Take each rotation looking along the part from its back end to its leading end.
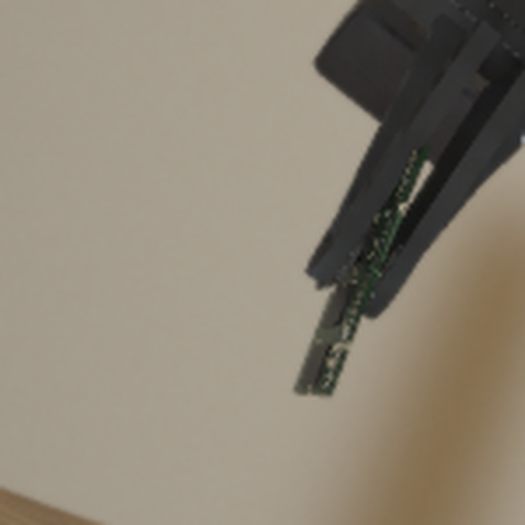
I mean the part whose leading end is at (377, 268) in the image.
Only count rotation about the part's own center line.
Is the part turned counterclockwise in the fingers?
no
